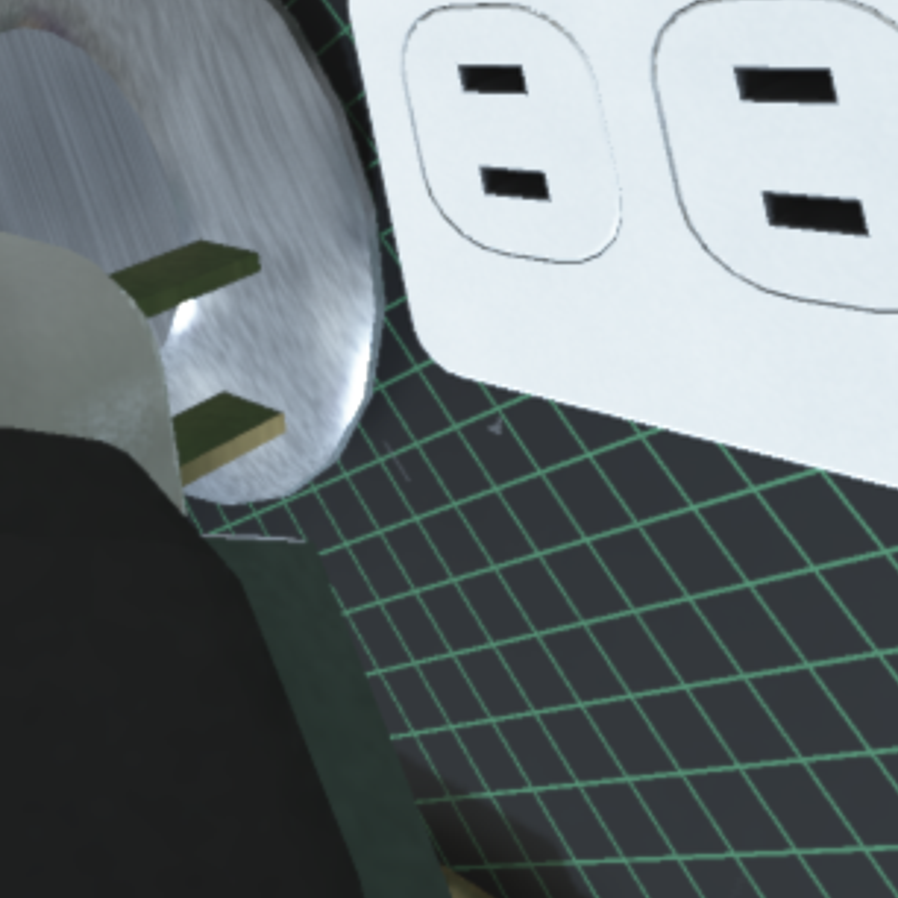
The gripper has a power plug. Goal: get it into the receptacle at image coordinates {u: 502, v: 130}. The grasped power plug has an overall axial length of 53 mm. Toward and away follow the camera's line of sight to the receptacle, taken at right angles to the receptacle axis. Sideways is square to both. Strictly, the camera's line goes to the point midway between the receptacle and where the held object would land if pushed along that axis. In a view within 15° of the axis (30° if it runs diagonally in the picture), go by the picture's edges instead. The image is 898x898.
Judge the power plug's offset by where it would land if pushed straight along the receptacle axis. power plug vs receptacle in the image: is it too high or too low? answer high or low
low
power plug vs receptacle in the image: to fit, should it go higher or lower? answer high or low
high
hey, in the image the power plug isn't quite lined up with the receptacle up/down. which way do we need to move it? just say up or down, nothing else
up
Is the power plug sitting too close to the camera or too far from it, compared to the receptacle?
Too close
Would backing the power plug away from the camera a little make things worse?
No
